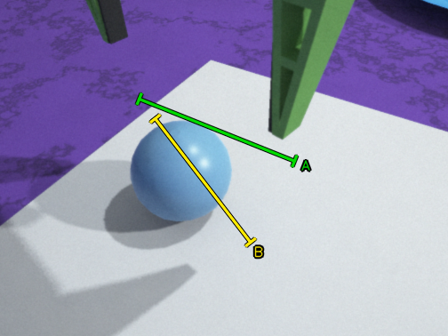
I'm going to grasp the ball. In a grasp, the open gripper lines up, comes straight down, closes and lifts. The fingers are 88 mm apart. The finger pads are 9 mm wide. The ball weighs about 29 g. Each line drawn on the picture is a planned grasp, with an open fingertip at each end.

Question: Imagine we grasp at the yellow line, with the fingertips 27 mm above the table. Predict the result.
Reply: It's held firmly, and lifts cleanly.
